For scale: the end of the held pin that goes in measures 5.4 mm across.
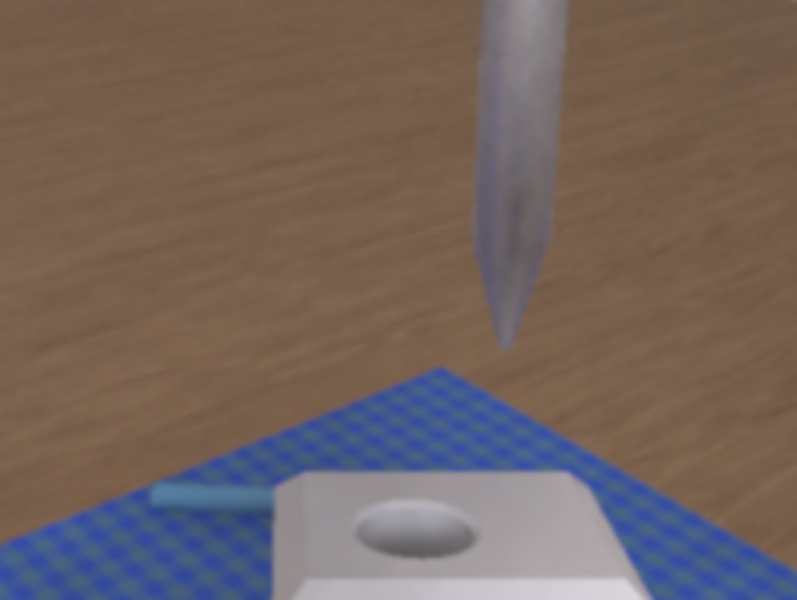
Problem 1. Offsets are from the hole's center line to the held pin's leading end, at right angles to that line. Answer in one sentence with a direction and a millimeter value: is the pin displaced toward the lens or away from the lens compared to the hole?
It is displaced 8 mm away from the lens.
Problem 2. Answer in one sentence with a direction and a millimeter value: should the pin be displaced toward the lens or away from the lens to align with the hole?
It should be displaced 8 mm toward the lens.
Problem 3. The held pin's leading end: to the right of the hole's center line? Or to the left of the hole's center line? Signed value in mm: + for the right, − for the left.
6
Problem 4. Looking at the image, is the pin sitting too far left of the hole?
No
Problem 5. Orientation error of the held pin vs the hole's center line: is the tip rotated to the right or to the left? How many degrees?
1 degree right
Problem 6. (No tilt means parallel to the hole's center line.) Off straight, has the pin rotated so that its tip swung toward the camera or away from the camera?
Away from the camera
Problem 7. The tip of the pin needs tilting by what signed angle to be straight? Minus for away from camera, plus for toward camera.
+5°
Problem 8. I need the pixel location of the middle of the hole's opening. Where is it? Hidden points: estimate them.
(415, 528)
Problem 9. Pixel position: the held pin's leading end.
(505, 347)
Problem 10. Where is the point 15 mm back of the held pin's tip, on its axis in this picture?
(516, 143)
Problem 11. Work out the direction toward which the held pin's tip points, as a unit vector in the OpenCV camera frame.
[0.03, 0.90, 0.44]
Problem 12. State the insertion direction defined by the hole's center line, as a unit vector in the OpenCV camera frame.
[0.00, 0.93, 0.36]
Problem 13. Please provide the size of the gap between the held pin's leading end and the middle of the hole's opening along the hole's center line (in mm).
11
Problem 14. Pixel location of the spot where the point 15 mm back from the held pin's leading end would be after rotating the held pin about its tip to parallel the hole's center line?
(519, 140)
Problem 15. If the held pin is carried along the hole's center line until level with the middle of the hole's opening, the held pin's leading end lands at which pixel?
(495, 484)
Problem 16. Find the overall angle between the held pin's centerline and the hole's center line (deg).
5
